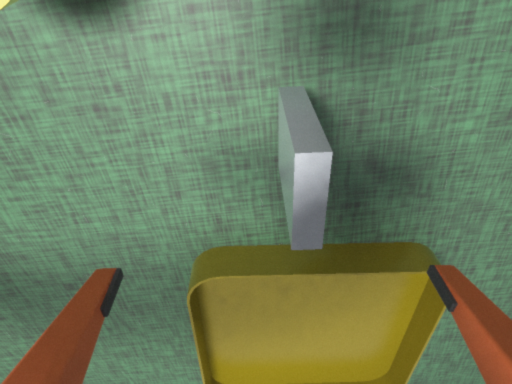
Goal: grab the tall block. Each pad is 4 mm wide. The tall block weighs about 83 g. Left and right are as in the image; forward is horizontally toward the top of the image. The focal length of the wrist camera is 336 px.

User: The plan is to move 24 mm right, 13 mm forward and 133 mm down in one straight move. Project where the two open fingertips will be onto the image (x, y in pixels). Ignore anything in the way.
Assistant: [218, 95] and [379, 96]

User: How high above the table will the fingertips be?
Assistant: 13 mm

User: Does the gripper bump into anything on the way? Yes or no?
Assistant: Yes
